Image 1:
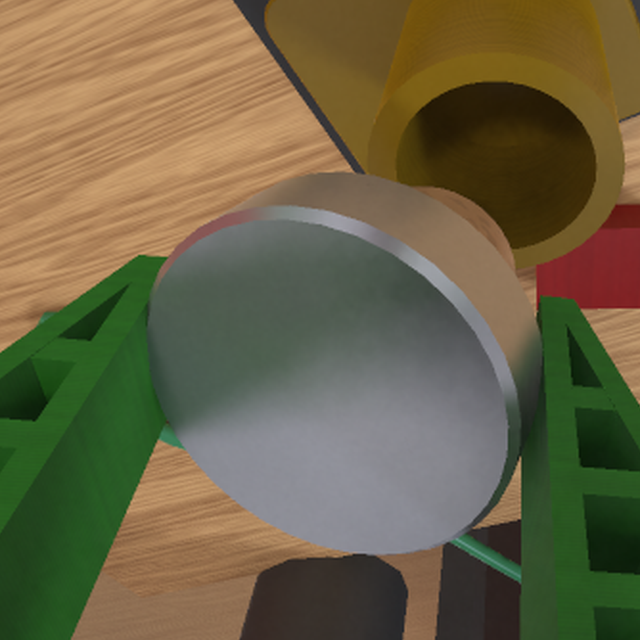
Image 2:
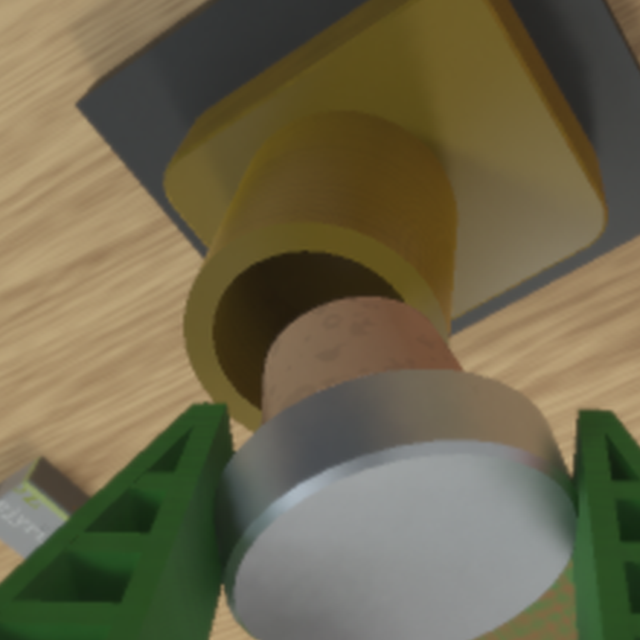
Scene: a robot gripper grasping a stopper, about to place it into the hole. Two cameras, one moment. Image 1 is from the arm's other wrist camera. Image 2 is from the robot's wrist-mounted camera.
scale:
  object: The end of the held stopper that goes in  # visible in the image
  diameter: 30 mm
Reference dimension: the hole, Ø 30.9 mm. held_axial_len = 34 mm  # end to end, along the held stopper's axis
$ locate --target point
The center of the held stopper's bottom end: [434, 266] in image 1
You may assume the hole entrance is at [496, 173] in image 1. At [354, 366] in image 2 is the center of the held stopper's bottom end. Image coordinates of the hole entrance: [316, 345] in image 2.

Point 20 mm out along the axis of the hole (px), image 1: [492, 256]
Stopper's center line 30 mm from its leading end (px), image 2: [403, 544]
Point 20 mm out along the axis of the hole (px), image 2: [296, 422]
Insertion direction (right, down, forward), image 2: [0.02, -0.60, 0.80]
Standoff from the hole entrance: 0.0159 m
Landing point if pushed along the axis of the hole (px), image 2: [366, 307]
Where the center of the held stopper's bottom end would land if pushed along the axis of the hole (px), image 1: [443, 201]
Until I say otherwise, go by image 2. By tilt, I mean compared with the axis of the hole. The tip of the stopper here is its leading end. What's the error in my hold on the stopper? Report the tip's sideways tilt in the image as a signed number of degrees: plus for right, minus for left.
-19°
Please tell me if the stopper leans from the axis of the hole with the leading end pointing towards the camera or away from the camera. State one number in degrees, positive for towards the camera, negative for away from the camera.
9
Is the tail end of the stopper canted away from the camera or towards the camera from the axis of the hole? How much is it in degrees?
Away, 9°
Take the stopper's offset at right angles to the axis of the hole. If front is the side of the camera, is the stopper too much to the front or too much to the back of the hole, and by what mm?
Too much to the front, 8.3 mm.
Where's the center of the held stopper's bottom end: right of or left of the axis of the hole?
Right
